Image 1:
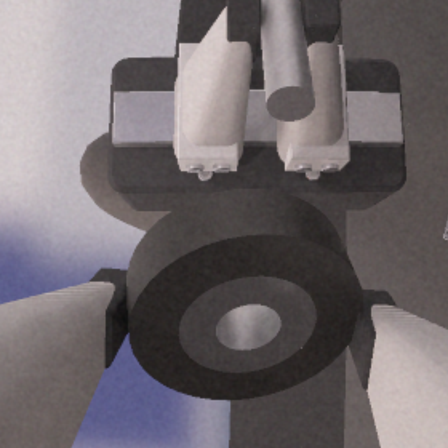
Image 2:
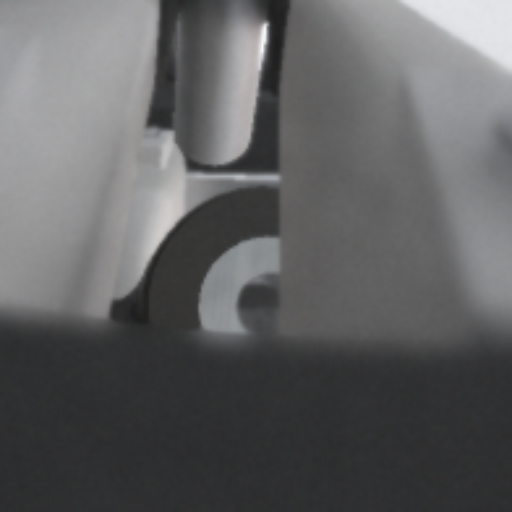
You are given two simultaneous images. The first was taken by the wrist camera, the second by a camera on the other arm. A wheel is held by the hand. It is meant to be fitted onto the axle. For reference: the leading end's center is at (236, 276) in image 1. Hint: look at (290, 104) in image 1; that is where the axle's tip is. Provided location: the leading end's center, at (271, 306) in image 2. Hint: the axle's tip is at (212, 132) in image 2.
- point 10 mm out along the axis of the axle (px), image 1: (295, 145)
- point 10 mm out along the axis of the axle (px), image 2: (207, 176)
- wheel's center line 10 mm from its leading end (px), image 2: (257, 313)
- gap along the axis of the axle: 30.4 mm
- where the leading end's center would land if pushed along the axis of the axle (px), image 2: (298, 200)
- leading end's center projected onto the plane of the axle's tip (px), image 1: (233, 135)

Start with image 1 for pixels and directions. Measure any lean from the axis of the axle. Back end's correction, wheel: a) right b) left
b

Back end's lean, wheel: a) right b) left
a

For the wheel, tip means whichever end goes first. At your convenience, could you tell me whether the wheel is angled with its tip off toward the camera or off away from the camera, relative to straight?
Away

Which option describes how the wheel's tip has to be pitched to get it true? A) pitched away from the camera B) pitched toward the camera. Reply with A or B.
B

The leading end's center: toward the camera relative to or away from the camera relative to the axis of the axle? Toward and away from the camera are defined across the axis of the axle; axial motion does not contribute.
away

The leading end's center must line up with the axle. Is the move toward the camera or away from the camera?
toward

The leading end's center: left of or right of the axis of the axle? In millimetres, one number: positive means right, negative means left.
-10.8

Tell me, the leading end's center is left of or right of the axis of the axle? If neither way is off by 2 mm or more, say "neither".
left

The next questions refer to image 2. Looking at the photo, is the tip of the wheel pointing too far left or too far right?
It's pointing too far right.

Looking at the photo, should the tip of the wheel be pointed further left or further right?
It should be pointed further left.

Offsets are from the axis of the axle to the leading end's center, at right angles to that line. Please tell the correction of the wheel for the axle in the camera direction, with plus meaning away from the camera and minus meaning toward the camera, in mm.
+7.0 mm
